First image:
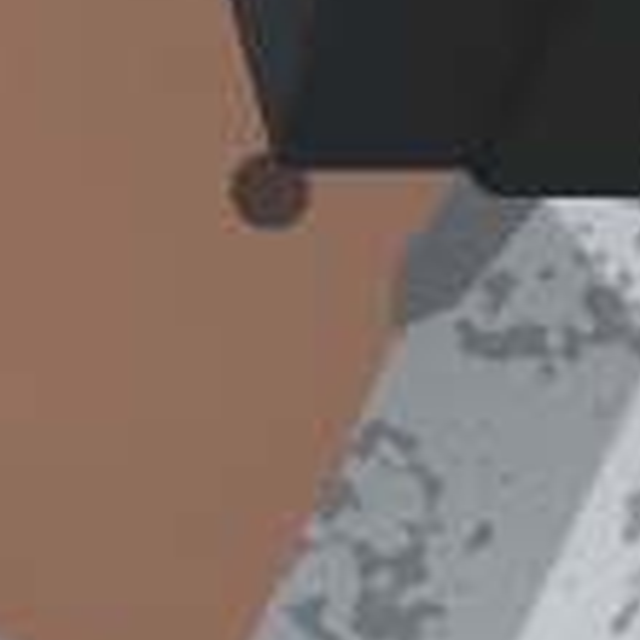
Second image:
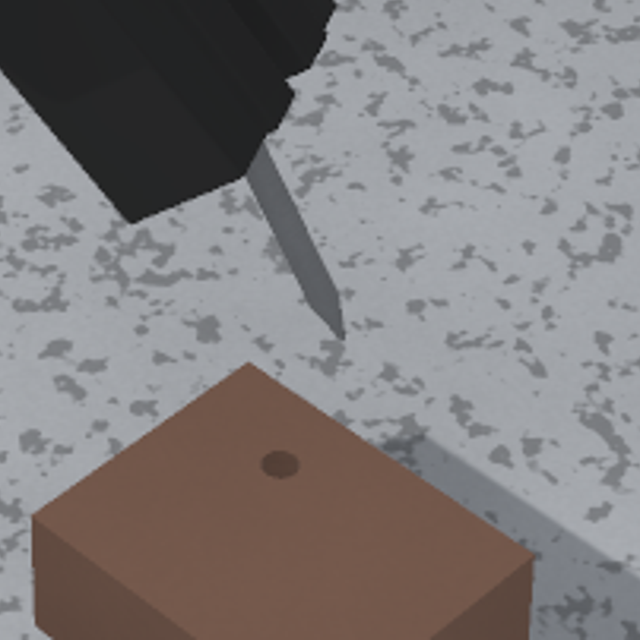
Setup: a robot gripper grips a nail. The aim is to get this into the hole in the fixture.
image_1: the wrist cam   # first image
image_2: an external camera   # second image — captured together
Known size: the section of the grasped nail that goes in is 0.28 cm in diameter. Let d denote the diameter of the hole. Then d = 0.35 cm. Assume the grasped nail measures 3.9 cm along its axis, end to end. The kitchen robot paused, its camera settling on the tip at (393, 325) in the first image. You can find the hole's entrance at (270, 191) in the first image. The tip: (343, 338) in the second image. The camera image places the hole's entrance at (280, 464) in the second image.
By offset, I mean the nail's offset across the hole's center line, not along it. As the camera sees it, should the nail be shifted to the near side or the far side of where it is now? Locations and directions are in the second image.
the far side
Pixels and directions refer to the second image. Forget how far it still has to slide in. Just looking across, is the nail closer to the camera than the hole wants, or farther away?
closer
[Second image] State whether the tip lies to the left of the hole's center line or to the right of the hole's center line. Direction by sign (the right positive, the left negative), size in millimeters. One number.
5
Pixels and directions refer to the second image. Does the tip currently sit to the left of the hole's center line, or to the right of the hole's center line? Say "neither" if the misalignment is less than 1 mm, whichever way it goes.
Right
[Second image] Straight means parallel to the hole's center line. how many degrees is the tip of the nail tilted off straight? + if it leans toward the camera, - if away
+11°
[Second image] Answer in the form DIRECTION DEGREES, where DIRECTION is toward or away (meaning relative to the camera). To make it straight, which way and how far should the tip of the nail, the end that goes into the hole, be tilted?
away 11
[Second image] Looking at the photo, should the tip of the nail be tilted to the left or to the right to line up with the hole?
To the left.
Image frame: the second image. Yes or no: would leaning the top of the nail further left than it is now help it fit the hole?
no
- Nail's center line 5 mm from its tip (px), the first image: (437, 269)
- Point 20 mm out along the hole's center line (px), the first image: (418, 181)
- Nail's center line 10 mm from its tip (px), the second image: (298, 247)
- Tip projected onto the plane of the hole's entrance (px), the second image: (339, 480)
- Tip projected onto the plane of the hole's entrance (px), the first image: (268, 316)
